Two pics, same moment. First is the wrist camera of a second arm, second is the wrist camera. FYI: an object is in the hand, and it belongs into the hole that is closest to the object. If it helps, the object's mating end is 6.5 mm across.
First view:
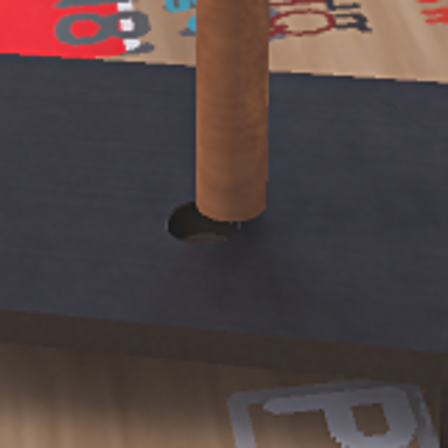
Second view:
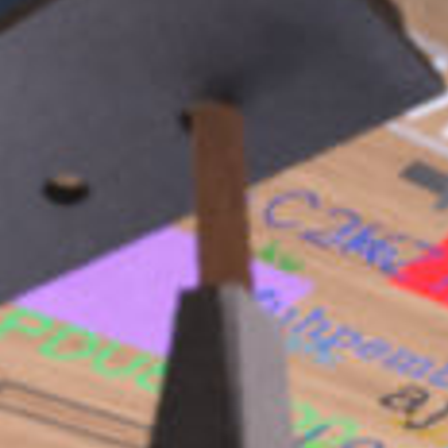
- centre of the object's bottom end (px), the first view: (231, 203)
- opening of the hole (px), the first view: (203, 221)
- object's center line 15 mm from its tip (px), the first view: (232, 58)
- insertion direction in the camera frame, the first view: [0.05, 0.86, 0.51]
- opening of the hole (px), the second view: (204, 120)
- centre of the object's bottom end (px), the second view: (217, 120)
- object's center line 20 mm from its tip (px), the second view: (223, 249)
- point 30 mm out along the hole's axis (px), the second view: (213, 331)
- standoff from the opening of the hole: 1.9 mm
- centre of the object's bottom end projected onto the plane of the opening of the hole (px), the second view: (217, 109)
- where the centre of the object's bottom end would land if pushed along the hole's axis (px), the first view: (231, 220)

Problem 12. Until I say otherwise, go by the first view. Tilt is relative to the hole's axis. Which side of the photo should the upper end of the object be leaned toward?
The left.

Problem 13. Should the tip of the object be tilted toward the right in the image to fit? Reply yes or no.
yes

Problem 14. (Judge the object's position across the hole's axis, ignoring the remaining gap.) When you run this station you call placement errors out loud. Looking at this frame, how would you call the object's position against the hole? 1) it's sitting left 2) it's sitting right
2

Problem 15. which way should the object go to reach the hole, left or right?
left

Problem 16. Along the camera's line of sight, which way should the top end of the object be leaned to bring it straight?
Toward the camera

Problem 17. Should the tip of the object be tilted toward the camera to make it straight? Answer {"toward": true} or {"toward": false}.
{"toward": false}

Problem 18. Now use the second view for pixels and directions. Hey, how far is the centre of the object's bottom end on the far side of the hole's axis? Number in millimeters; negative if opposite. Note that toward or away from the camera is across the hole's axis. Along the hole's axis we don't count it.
-2.0
